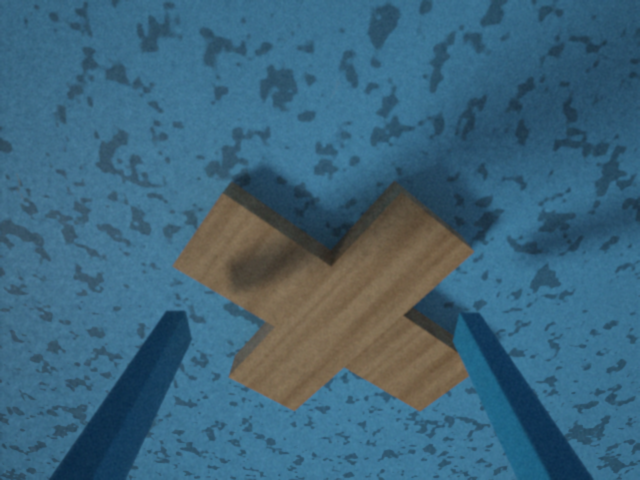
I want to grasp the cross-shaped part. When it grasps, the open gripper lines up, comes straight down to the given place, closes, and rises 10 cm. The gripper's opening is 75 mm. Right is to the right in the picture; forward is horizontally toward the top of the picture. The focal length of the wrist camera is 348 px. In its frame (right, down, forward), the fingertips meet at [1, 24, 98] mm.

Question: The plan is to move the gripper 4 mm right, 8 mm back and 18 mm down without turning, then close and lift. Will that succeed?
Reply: Yes.

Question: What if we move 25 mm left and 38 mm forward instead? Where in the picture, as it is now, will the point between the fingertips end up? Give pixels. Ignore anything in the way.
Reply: [214, 200]
